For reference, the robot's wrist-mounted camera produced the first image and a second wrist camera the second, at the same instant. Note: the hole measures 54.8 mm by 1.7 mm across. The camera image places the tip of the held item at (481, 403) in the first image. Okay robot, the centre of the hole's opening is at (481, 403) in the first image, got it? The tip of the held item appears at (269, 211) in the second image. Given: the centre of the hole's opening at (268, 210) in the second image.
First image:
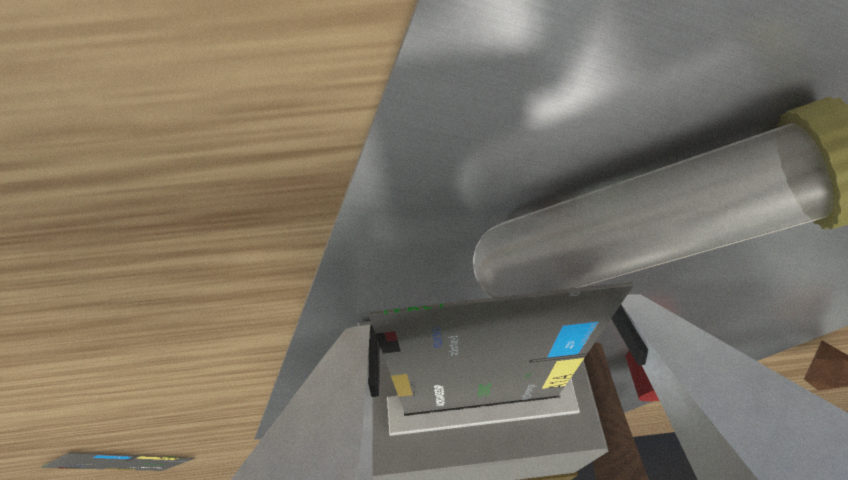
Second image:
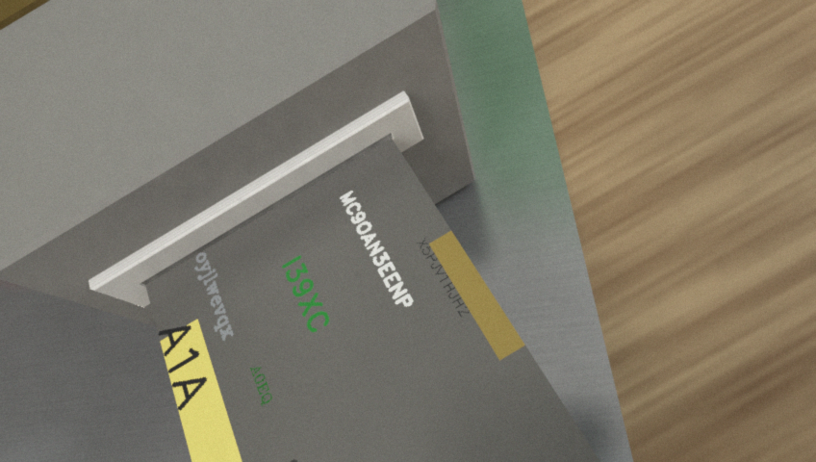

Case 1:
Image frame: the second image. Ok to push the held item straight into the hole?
Yes. It's lined up and straight, so slide it straight in.
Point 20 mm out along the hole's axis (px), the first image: (484, 388)
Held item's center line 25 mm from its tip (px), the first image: (485, 383)
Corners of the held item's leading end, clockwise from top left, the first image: (408, 410), (553, 393), (554, 396), (408, 413)
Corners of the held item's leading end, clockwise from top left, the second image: (151, 280), (384, 141), (386, 143), (154, 281)
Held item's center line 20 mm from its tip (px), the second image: (307, 299)
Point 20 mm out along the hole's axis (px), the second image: (306, 297)
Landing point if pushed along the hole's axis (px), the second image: (268, 210)
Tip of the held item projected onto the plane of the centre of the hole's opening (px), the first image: (481, 403)

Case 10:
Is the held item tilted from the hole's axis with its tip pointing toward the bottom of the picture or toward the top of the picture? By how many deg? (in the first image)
0°
